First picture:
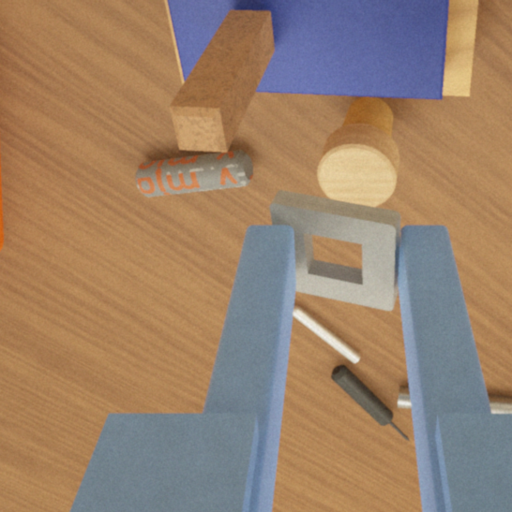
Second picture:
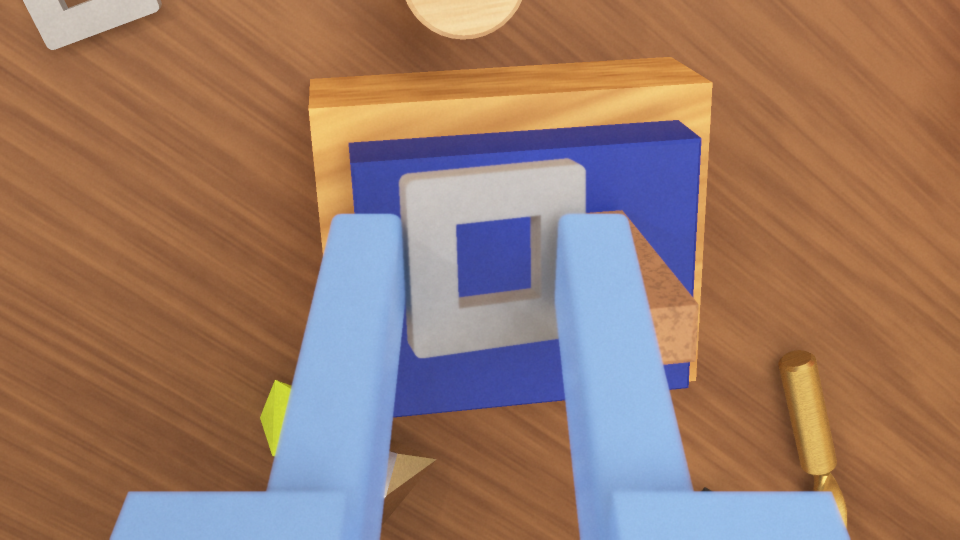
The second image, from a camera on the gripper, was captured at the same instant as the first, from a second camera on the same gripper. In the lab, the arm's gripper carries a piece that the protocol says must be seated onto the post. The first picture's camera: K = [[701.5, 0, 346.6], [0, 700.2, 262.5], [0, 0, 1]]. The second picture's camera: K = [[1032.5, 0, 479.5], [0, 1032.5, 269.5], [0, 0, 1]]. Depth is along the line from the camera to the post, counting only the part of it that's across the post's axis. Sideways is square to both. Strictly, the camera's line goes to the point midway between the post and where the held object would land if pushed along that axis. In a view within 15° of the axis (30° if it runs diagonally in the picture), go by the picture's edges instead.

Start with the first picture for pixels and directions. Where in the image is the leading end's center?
(340, 244)
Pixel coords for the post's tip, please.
(196, 133)
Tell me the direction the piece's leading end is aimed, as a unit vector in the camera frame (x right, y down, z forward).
[0.29, -0.71, 0.65]
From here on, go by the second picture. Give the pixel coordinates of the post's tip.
(668, 339)
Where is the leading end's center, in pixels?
(490, 253)
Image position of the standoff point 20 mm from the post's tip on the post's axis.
(709, 398)
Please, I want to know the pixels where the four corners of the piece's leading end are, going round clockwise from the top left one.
(398, 174), (573, 157), (573, 324), (407, 347)
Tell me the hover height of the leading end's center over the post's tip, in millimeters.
8.1 mm
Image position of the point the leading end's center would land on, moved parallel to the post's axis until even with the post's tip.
(482, 234)
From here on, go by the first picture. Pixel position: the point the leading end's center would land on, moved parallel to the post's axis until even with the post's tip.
(345, 221)
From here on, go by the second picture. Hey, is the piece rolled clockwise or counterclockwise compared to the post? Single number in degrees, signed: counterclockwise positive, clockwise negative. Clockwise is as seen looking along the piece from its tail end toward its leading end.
-1
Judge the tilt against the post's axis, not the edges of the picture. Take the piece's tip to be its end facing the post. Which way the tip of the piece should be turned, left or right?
It should be turned to the right.
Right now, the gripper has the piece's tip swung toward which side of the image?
Left
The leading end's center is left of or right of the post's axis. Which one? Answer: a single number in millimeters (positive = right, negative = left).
-17.6
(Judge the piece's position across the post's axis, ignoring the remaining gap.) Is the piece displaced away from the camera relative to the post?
No
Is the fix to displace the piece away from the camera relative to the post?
Yes
